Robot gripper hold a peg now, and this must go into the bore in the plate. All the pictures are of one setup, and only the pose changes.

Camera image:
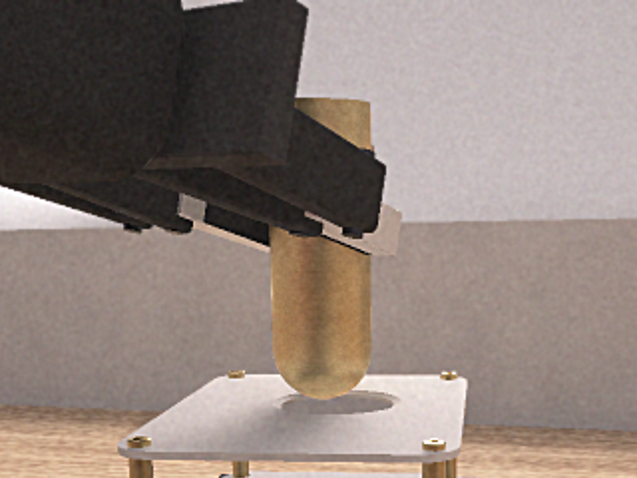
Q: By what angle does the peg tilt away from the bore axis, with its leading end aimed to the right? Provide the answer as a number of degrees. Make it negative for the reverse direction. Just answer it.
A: -0.6
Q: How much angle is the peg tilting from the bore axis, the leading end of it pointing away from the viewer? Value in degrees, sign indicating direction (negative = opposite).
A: 0.6
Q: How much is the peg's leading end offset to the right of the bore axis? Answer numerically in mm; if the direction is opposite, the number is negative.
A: -4
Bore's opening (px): [337, 401]

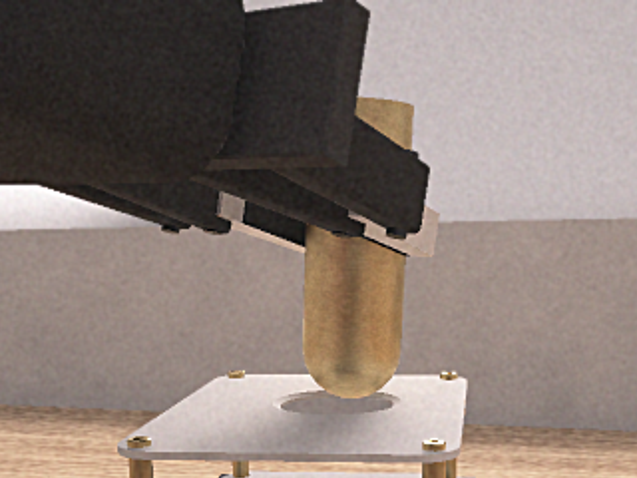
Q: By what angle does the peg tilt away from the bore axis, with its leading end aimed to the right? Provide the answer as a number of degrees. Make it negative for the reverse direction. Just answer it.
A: -3.6
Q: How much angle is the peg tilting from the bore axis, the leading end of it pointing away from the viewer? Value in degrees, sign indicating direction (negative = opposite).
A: -0.9
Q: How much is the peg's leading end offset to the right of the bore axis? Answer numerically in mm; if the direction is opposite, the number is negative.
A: 3
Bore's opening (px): [337, 401]

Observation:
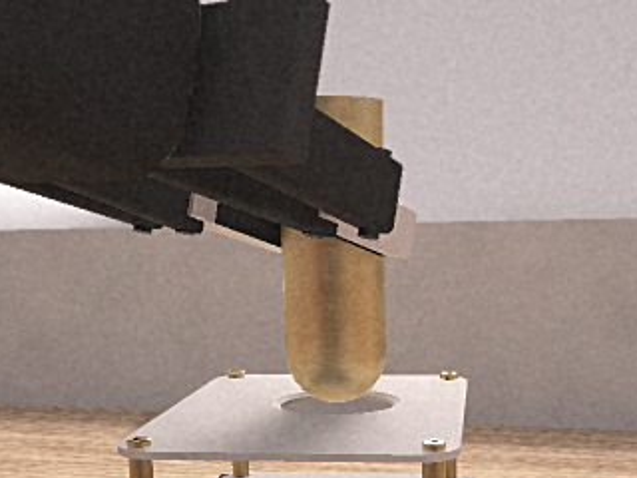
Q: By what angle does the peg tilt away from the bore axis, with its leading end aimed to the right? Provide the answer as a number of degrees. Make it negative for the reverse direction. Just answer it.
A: 0.0
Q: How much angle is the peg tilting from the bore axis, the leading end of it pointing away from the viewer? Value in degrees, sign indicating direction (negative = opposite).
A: 0.0
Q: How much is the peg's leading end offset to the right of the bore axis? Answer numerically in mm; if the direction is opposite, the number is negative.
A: 0
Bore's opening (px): [337, 401]
